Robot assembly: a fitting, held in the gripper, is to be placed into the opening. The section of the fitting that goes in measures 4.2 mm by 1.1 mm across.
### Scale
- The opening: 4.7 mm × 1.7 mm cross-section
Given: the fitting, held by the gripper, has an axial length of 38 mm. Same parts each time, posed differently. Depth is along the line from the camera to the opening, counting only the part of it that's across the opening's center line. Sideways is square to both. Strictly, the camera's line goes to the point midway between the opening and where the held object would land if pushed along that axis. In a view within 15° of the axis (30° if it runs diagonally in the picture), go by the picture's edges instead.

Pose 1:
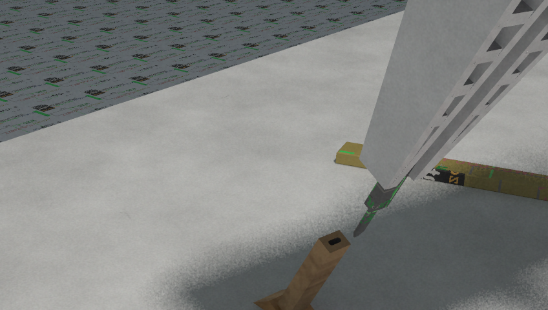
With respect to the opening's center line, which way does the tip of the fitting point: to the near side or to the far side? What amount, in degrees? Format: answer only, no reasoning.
near side, 1 degree
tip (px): x=355, y=236
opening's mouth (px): x=334, y=241

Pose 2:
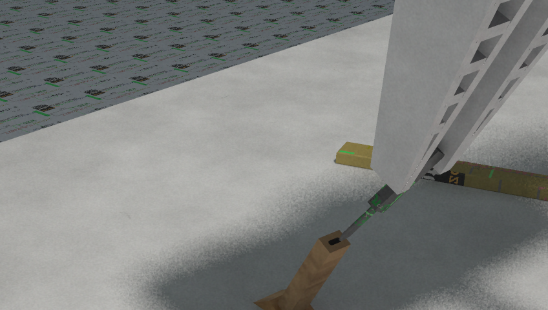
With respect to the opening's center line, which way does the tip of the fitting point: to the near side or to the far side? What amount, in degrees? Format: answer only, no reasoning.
near side, 29 degrees
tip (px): x=340, y=240
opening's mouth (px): x=334, y=241

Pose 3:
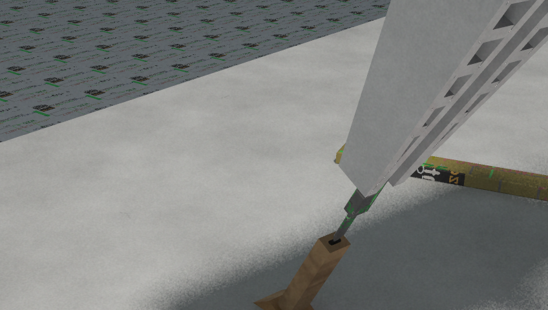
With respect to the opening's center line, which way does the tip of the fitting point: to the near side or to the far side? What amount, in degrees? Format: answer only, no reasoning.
0 degrees
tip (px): x=335, y=240
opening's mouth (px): x=334, y=241

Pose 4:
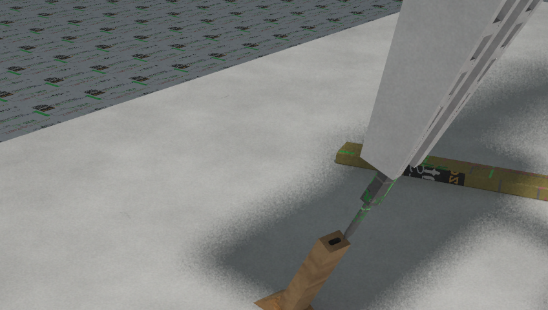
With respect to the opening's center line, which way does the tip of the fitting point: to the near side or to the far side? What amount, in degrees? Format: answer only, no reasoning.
near side, 19 degrees
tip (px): x=345, y=238
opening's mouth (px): x=334, y=241
